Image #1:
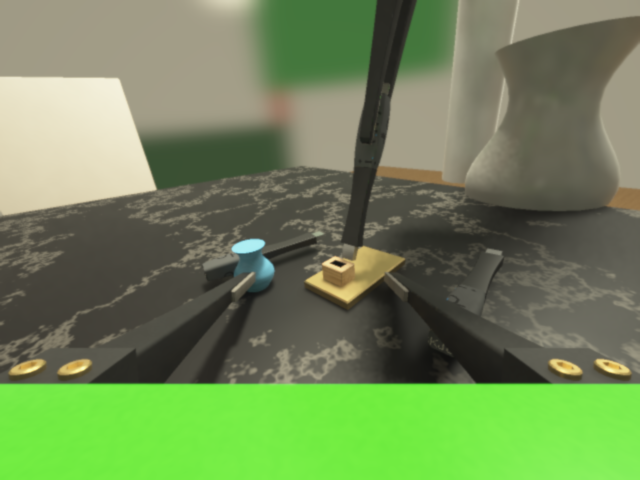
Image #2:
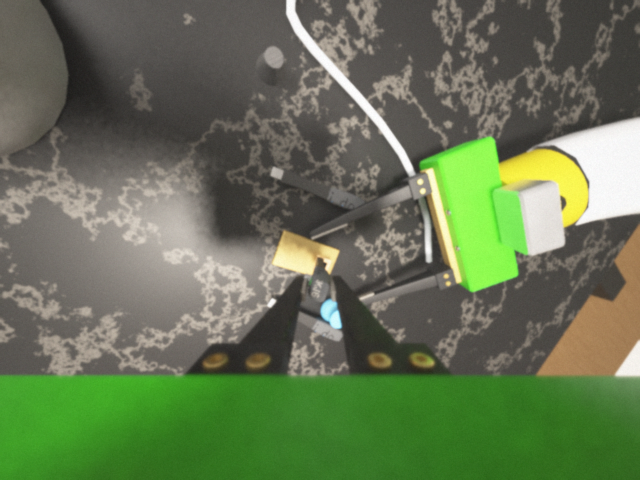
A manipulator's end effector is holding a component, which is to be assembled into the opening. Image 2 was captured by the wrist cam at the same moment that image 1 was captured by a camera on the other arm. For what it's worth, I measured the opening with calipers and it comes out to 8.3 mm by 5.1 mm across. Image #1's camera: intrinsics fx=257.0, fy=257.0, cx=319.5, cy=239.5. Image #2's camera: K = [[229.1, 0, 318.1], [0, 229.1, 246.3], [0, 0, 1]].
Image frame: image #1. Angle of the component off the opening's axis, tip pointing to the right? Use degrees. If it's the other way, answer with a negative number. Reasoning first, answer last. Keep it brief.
Tip at (348, 259)
50 mm back along its center line: (365, 169)
If it were straight, that would be at (344, 169)
The difference has a component of 22.2 px to the right
At about 1.95 px/mm, that's 22.2 / 1.95 = 11.4 mm
Its back end leans asin(11.4 / 50) = 13° that way, so its tip points to the left
=> -13

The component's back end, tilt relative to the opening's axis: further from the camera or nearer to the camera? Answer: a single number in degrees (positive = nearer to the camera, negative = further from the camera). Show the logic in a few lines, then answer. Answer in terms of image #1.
If it were straight, the component would be seen about 62° from end-on
It's seen about 78° from end-on
Its back end leans 78 - 62 = 16° further from the camera, so its tip points nearer to the camera
=> -16
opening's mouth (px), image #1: (337, 263)
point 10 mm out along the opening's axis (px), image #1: (336, 247)
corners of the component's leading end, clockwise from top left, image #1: (341, 257), (345, 257), (355, 260), (352, 261)
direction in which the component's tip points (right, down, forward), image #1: [-0.16, 0.97, 0.16]
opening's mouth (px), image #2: (323, 266)
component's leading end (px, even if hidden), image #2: (318, 262)
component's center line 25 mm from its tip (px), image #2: (318, 267)
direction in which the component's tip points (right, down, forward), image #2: [0.00, -0.11, 0.99]
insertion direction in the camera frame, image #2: [-0.32, -0.23, 0.92]
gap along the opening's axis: 0.9 mm
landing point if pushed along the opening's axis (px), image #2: (318, 261)
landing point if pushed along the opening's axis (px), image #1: (348, 260)
